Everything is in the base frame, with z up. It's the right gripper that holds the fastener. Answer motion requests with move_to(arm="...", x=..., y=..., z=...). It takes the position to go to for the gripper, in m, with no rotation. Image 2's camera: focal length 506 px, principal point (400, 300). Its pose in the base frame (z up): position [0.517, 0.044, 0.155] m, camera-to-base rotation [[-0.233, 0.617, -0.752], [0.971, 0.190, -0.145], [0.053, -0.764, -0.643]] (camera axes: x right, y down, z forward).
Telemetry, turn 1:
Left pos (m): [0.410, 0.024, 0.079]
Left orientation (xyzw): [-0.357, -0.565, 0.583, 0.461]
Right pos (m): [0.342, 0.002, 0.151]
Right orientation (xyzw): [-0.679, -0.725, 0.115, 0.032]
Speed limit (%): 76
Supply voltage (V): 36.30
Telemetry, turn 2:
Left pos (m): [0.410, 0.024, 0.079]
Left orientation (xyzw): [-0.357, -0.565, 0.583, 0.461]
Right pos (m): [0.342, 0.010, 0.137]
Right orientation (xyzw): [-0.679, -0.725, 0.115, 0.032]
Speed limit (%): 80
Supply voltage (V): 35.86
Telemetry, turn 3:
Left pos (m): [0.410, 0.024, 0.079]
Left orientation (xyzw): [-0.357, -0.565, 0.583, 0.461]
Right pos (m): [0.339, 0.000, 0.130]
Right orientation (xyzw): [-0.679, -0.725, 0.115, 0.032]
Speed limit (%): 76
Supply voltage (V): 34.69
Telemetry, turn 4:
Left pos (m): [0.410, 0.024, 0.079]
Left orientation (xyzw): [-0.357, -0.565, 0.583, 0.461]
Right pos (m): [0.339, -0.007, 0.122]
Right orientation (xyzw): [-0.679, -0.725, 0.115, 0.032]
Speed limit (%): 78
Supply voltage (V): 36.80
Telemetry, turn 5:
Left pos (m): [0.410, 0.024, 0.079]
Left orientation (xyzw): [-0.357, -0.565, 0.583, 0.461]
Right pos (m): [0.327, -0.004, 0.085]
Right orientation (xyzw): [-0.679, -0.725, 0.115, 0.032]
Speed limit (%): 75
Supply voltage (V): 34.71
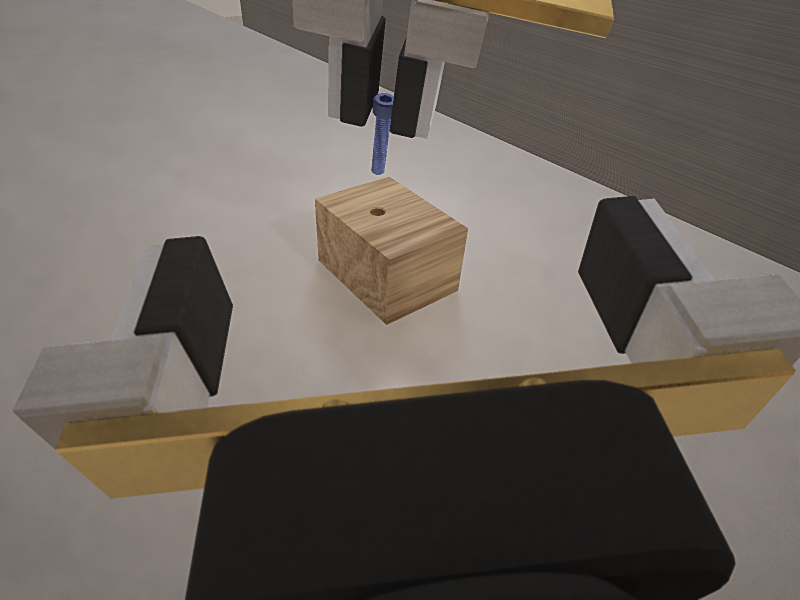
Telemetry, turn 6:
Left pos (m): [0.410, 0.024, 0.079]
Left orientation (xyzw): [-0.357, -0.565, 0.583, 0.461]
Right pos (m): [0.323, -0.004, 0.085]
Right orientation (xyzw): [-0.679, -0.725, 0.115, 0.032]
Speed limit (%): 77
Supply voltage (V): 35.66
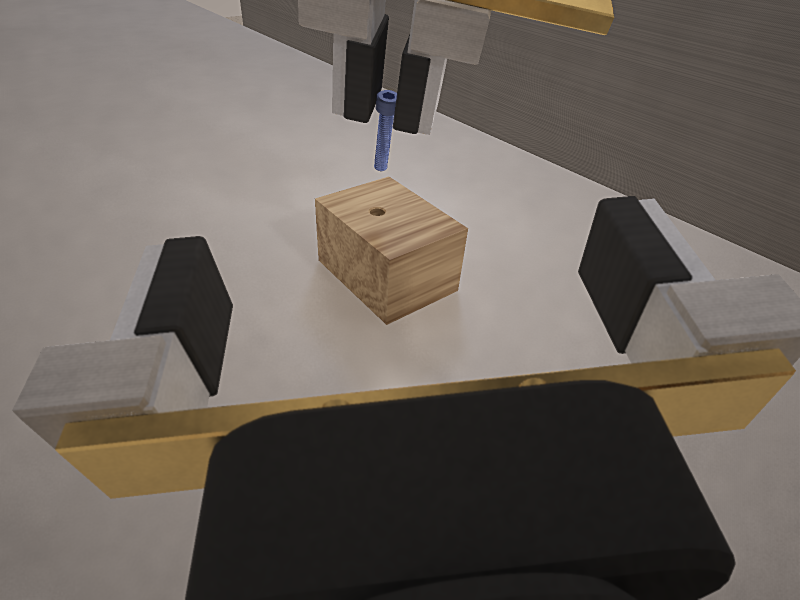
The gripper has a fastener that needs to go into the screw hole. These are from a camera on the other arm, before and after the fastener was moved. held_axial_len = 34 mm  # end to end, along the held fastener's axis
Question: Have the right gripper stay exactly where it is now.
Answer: move_to(arm="right", x=0.323, y=-0.004, z=0.085)
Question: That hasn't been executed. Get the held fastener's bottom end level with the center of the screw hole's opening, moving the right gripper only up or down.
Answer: move_to(arm="right", x=0.323, y=-0.004, z=0.065)
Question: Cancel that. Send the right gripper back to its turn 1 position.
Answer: move_to(arm="right", x=0.342, y=0.002, z=0.151)
